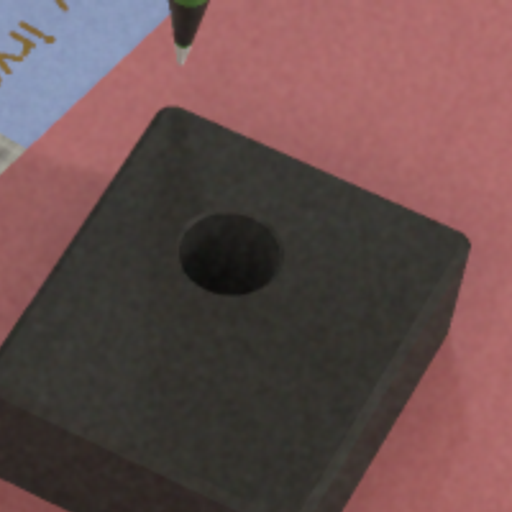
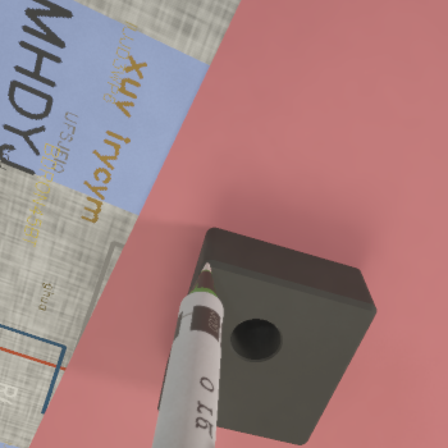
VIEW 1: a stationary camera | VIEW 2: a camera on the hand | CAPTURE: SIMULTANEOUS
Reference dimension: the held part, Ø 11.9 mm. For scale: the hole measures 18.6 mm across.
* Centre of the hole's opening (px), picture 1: (229, 251)
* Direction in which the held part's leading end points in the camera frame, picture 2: [0.00, -0.51, 0.86]
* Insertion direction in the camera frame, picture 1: [0.02, 0.49, 0.87]
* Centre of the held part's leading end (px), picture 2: (207, 264)
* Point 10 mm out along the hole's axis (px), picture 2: (256, 357)
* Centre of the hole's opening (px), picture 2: (255, 340)
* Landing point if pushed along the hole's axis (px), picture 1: (177, 87)
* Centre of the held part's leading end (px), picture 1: (180, 63)
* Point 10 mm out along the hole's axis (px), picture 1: (234, 220)
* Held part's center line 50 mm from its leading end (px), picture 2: (194, 364)
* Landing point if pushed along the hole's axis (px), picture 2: (208, 254)
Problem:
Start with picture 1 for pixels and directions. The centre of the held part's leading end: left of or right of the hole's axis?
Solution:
Left
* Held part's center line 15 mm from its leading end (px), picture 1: (186, 12)
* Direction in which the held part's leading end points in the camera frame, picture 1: [0.02, 0.49, 0.87]
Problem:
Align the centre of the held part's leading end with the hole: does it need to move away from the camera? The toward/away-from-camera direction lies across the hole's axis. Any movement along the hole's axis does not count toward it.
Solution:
No
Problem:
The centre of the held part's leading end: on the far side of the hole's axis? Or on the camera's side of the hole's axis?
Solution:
Far side
